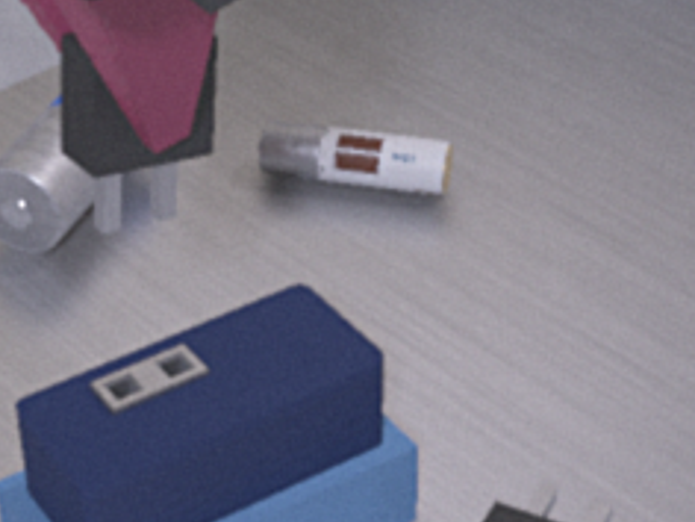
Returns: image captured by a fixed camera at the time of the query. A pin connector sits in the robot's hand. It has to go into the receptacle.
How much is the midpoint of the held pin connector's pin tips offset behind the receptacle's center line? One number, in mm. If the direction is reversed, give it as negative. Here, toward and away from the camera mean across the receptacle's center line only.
-3.6
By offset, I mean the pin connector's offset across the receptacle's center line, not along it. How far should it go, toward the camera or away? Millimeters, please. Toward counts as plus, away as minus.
-3.6 mm
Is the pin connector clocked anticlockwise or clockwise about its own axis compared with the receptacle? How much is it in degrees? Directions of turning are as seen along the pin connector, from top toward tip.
0.0 degrees
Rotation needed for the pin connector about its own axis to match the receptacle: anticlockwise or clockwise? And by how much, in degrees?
0.0 degrees
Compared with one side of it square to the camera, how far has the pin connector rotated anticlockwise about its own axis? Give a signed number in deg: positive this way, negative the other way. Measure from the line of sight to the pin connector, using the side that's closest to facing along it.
29.8
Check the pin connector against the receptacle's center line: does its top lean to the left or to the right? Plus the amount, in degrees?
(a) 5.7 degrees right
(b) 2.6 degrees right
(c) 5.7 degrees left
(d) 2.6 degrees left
a
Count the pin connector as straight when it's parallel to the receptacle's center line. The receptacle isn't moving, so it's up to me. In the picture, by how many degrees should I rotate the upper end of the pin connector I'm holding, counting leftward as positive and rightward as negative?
5.7°
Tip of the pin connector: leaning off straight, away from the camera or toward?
Toward
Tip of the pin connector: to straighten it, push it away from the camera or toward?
Away
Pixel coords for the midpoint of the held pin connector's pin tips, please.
(135, 221)
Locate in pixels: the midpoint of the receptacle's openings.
(149, 375)
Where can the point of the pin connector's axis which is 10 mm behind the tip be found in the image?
(136, 172)
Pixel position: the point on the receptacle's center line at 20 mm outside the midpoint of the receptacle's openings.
(142, 296)
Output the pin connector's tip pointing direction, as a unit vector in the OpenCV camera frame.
[-0.02, 0.91, 0.42]
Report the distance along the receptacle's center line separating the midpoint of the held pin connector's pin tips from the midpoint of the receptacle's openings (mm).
40.5
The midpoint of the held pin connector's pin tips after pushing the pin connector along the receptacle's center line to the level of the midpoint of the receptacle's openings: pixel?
(149, 387)
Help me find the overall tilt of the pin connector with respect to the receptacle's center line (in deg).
11.5
